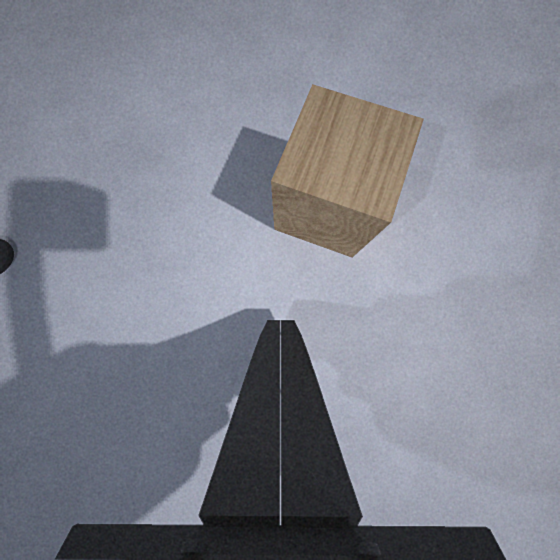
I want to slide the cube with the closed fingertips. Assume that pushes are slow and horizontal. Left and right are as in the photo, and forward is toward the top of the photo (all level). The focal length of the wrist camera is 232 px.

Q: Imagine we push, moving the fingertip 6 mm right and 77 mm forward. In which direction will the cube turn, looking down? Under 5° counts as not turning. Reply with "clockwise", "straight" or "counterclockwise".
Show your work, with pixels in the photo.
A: The push goes from (280, 329) to (291, 194).
In the photo, it goes mostly up.
The center of mass is at (335, 184). Projected to the push's height, it's at (330, 197).
The push's line passes left of the center of mass.
Pushing up, left of the center of mass, turns it clockwise.
Answer: clockwise

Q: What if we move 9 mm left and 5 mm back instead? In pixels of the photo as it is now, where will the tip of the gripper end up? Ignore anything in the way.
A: (263, 338)
